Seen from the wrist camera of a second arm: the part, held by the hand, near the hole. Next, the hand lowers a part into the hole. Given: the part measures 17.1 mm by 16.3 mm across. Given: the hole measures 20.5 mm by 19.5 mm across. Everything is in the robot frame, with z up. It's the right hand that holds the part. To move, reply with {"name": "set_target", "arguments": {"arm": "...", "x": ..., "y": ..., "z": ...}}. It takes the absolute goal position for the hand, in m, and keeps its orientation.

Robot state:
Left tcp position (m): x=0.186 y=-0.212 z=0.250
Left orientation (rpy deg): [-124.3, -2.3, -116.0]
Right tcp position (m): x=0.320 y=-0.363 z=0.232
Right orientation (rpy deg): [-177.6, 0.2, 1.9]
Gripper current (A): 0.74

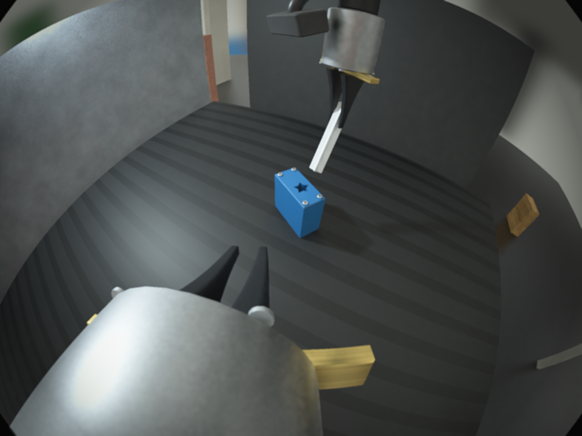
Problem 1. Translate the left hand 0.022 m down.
{"name": "set_target", "arguments": {"arm": "left", "x": 0.186, "y": -0.212, "z": 0.228}}

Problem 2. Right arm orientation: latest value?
[-177.6, 0.2, 1.9]
